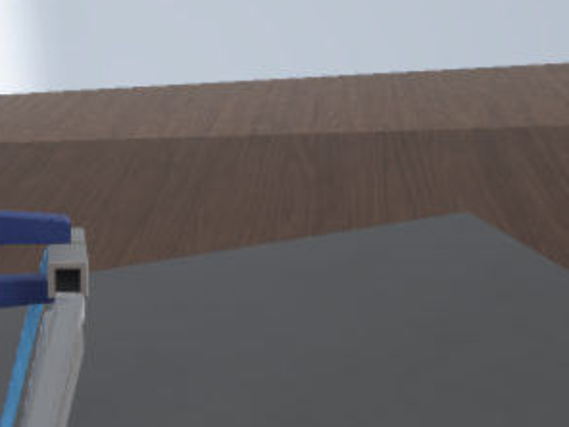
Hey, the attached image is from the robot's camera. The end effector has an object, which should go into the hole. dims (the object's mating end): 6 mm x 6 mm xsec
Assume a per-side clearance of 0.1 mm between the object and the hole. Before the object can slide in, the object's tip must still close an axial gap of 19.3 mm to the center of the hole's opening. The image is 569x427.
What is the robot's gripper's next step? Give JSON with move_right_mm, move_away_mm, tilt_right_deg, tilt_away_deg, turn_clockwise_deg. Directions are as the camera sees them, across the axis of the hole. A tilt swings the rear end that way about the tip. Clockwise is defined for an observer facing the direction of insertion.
{"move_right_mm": -0.3, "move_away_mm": 3.3, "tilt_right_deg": 11, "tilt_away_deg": -13, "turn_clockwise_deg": 0}
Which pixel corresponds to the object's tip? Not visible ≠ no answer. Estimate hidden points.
(70, 303)
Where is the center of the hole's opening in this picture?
(67, 280)
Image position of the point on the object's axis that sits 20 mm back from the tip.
(56, 369)
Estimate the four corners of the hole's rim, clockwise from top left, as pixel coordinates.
(54, 268), (80, 268), (81, 291), (55, 292)
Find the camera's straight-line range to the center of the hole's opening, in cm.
19.0 cm
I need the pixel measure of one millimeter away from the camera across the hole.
3.8
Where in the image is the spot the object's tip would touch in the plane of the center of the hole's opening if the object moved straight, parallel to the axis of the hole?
(68, 267)
